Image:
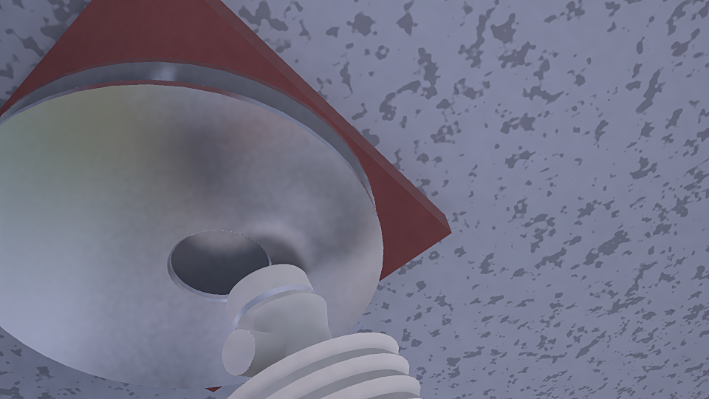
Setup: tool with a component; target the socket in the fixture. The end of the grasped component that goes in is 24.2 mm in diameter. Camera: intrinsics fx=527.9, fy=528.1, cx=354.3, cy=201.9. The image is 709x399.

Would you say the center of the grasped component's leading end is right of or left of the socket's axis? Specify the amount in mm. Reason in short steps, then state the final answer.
Leading end at [266, 290], socket at [220, 268]
Gap along the axis ≈ 4.4 mm
Pushed straight in, it lands at [266, 279]
Its miss has a component of 47.3 px right
Scale that way ≈ 3.53 px/mm
Offset = 47.3 / 3.53 = 13.4 mm
Answer: Right, 13.4 mm

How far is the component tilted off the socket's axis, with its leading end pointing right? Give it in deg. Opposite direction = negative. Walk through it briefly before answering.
Leading end at [266, 290]
30 mm back along its center line: [305, 383]
If it were straight, that would be at [264, 382]
The difference has a component of 42.3 px right
At about 4.03 px/mm, that's 42.3 / 4.03 = 10.5 mm
Its back end leans asin(10.5 / 30) = 20° that way, so its leading end points left
Answer: -20

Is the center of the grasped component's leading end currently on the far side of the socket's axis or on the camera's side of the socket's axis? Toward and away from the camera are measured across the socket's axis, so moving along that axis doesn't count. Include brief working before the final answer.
Leading end at [266, 290], socket at [220, 268]
Gap along the axis ≈ 4.4 mm
Pushed straight in, it lands at [266, 279]
Its miss has a component of 9.2 px away from the camera
Scale that way ≈ 2.43 px/mm
Offset = 9.2 / 2.43 = 3.8 mm
Answer: Far side

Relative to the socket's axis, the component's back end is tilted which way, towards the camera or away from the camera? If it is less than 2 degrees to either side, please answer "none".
Away

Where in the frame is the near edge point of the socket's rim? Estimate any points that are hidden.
[221, 232]

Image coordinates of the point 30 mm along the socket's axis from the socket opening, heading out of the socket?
[209, 357]

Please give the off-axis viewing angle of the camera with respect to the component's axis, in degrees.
58 degrees
